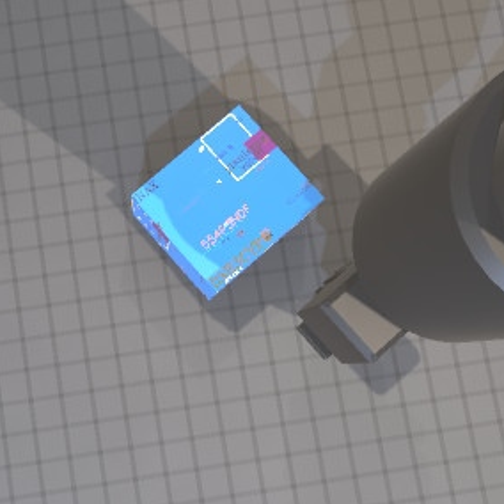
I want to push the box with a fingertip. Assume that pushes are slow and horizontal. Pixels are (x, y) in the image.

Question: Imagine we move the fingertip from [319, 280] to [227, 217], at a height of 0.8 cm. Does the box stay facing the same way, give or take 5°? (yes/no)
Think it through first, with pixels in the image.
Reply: In the image, it goes mostly left.
The center of mass is at [223, 206]. Projected to the push's height, it's at [221, 211].
The push's line passes through the center of mass.
Pushing left, through the center of mass, slides it with almost no turn.
Answer: yes
